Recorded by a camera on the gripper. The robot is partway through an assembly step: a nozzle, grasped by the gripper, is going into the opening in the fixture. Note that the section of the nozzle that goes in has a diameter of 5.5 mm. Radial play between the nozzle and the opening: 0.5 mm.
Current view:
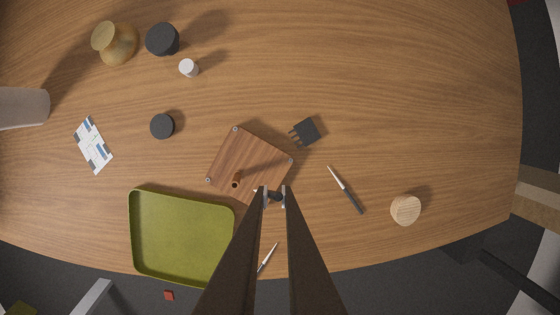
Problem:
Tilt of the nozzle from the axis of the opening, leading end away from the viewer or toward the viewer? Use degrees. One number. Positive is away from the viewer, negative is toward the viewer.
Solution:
16
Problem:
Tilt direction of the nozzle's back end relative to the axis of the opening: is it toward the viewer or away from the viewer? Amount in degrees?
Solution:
16° toward
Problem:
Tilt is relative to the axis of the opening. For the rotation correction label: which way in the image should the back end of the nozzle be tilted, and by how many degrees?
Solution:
Left, 6°
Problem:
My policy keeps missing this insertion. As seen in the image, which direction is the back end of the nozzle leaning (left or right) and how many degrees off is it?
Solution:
Right, 6 degrees
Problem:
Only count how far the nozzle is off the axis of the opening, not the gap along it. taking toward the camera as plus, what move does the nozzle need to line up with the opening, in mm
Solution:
-6 mm
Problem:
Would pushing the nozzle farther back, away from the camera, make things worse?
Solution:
No
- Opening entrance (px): (234, 185)
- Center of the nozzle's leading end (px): (253, 190)
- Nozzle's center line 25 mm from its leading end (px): (257, 191)
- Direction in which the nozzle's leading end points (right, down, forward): [-0.25, 0.08, 0.97]
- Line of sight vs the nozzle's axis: 8°
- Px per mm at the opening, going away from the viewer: 0.8
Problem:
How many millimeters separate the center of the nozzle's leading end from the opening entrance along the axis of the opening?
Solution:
Unclear from this far: probably 20 to 47 mm. A closer look would help.
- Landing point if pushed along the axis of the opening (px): (253, 183)
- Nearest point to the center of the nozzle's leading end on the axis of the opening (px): (232, 191)
